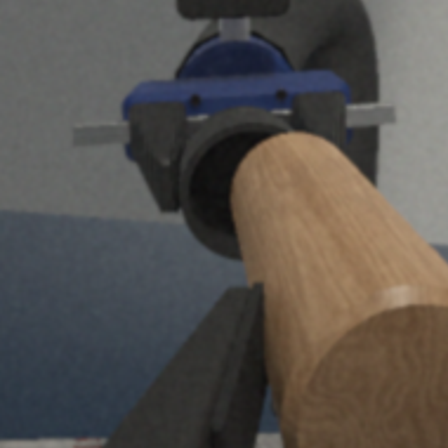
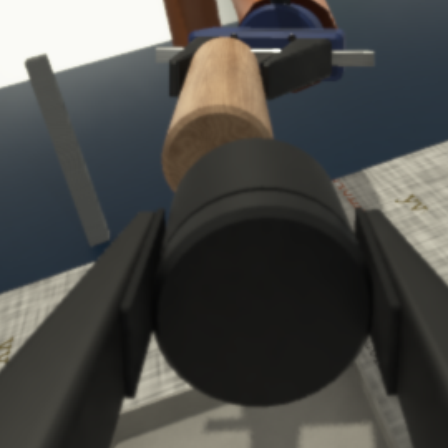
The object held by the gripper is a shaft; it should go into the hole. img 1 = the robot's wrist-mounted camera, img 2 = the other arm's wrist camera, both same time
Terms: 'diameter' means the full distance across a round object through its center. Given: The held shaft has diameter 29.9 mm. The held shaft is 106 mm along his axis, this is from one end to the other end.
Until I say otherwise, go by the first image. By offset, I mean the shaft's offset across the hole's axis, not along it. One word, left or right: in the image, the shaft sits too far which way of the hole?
right

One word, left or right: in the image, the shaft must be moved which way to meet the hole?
left

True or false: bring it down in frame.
True
